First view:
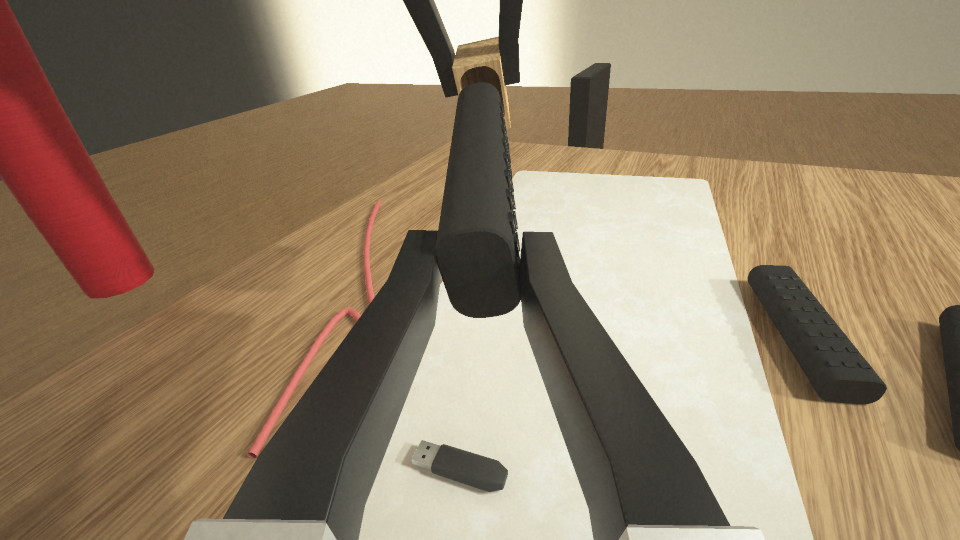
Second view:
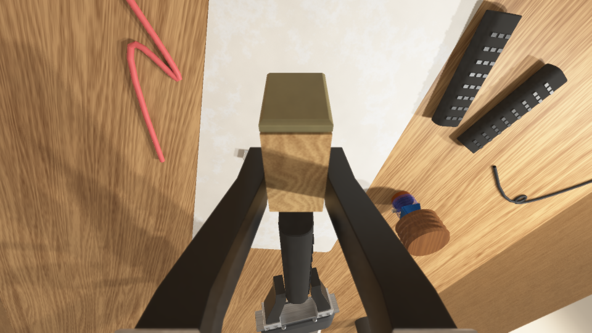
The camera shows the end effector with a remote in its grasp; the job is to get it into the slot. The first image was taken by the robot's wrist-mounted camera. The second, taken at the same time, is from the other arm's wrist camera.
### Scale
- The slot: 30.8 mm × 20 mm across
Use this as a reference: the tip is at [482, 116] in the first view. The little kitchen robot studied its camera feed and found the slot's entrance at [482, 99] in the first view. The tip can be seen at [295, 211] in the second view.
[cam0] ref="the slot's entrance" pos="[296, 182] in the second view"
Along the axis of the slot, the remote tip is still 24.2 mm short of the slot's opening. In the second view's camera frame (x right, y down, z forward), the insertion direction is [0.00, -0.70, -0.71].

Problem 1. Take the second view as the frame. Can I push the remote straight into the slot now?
Yes. It's lined up and straight, so push it straight in.

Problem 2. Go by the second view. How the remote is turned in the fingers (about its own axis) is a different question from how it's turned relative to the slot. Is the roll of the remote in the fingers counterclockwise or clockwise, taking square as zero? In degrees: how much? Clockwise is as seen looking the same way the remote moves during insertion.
12° counterclockwise
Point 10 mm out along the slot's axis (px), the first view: [482, 106]
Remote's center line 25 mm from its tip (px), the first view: [481, 138]
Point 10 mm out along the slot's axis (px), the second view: [296, 195]
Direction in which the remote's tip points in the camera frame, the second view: [-0.01, -0.70, -0.72]
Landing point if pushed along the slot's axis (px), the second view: [295, 183]
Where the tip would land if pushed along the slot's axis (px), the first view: [482, 99]
